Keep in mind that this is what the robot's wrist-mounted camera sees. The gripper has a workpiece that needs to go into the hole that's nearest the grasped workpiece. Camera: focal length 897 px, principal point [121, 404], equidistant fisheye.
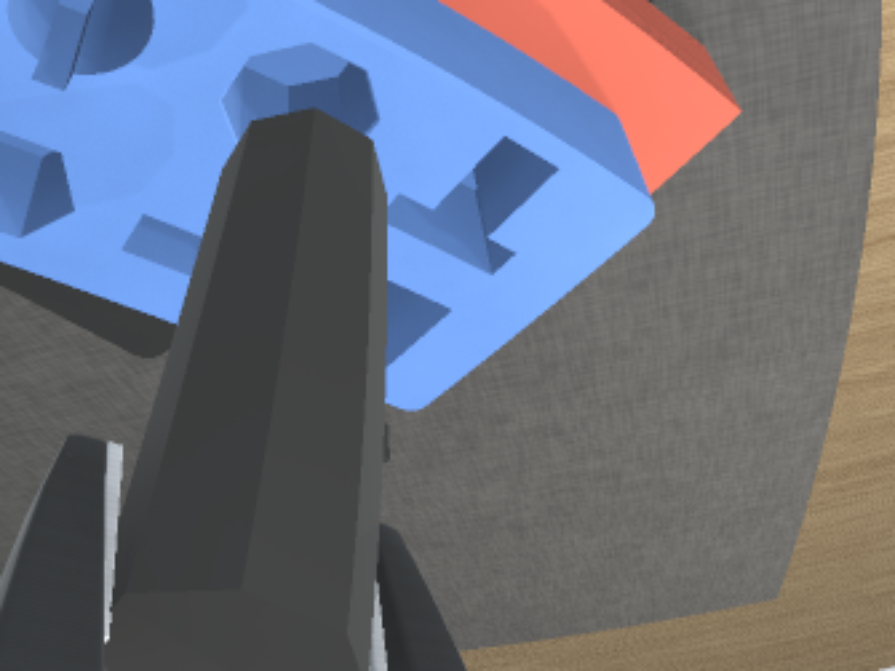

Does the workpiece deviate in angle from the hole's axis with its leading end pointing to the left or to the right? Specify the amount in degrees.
Right, 4.7 degrees
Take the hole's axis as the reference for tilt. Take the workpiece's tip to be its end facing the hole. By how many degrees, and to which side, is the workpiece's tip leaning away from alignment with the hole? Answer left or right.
4.7 degrees, right
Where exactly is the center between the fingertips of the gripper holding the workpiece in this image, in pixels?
[238, 490]
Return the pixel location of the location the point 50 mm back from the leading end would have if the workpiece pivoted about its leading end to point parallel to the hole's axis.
[307, 357]
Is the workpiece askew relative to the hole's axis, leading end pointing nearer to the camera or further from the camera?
Further
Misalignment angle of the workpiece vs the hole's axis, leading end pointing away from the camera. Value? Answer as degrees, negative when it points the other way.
11.2
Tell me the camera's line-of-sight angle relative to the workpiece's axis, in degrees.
30.6 degrees
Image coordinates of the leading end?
[304, 181]
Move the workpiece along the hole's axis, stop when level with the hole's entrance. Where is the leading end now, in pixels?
[302, 110]
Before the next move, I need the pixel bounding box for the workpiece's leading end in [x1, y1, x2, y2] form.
[225, 109, 384, 247]
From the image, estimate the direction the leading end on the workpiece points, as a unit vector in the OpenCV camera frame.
[0.23, -0.70, 0.68]
